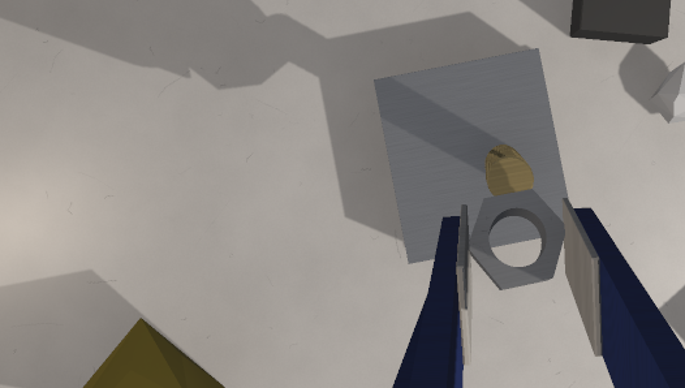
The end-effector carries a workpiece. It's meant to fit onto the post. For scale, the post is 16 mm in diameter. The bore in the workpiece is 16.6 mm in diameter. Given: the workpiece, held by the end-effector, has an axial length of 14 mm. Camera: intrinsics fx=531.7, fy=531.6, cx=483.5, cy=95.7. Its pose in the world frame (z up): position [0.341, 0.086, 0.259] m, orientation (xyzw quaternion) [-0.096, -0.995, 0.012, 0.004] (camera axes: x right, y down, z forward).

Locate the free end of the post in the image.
(510, 179)

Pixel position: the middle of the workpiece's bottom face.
(514, 242)

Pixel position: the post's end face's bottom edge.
(510, 201)

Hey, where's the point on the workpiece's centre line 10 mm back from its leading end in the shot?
(516, 238)

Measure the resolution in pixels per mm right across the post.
3.0

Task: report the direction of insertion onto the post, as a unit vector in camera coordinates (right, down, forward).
[-0.01, 0.02, 1.00]

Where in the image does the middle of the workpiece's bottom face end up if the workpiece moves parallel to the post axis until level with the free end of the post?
(513, 236)

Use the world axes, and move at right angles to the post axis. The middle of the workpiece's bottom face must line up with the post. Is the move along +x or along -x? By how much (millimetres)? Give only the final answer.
-x, 2.7 mm

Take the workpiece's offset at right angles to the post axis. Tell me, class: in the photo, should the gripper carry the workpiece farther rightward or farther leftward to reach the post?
It should carry it farther leftward.

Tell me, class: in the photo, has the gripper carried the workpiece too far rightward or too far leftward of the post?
It has carried it too far rightward.

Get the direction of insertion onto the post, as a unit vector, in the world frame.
[0.00, 0.00, -1.00]

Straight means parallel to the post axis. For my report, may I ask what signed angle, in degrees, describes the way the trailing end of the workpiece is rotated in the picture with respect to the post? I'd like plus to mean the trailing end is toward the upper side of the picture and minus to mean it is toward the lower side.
+21°

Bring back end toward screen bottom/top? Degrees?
Toward screen bottom, 21°

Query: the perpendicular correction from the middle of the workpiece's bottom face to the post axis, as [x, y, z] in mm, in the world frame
[-2.7, -18.3, 0.0]

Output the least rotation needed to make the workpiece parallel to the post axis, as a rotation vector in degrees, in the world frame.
[-21, 4, 0]

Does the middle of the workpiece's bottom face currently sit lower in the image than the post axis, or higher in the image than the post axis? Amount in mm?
lower, 18.5 mm

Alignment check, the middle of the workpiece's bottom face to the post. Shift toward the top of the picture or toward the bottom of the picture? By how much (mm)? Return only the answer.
up, 18.5 mm

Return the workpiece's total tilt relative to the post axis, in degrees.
21 degrees
